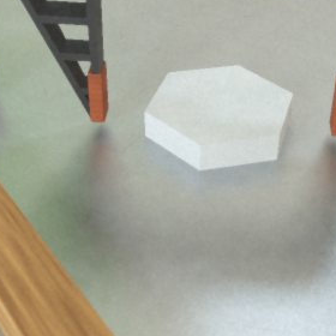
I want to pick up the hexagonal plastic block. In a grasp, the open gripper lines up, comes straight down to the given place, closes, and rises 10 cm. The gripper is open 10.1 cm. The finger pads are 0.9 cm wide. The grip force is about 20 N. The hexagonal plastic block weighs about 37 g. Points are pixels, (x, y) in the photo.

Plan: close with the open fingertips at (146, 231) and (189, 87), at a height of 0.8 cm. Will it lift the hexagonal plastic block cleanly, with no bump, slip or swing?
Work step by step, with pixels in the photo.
Way in: a finger hits the hexagonal plastic block at (203, 74).
Answer: No
